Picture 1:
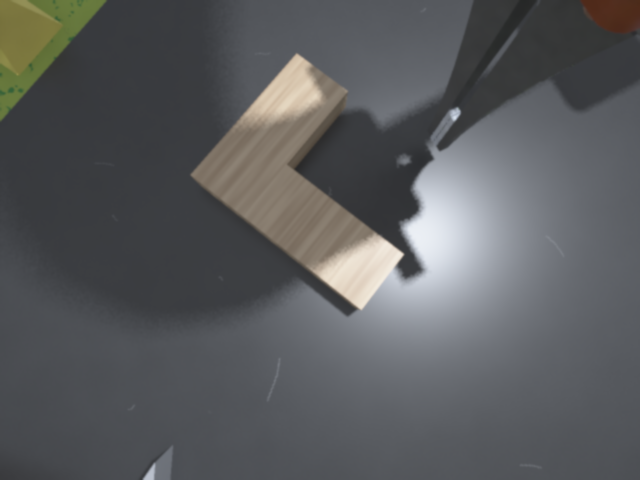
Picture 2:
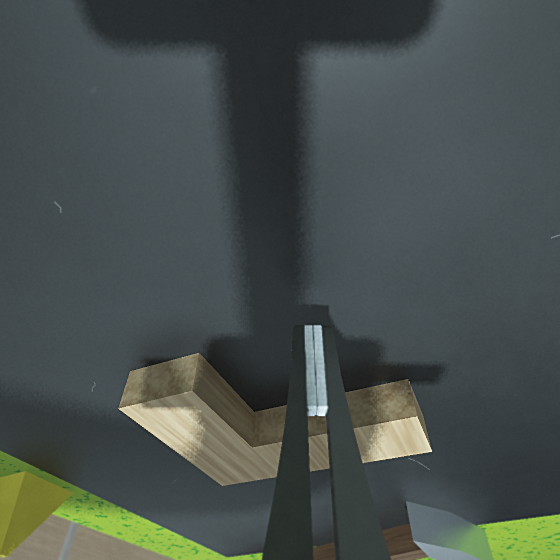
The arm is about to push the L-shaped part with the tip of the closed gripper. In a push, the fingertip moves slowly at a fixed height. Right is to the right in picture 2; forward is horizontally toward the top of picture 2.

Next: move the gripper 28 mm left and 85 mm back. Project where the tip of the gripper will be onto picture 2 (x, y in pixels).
(236, 456)

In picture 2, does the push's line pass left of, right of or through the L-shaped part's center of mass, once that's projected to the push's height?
Left of it

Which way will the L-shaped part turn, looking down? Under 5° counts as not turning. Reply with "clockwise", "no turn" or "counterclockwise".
counterclockwise
